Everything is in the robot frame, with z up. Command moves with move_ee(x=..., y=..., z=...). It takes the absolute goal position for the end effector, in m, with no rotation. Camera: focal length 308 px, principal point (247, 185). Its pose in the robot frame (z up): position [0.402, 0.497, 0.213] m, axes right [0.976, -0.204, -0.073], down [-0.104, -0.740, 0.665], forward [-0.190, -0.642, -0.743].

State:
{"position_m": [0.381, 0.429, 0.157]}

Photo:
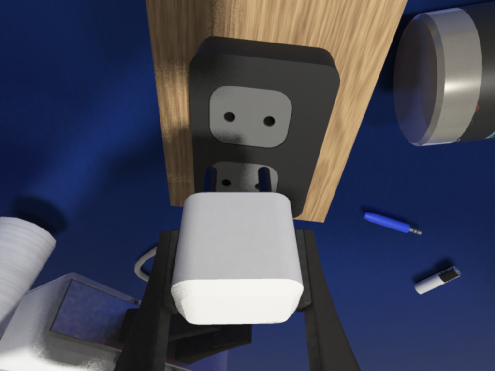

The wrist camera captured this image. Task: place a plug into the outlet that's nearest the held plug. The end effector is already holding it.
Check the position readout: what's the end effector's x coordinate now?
0.381
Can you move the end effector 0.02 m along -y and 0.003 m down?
move_ee(x=0.381, y=0.409, z=0.154)
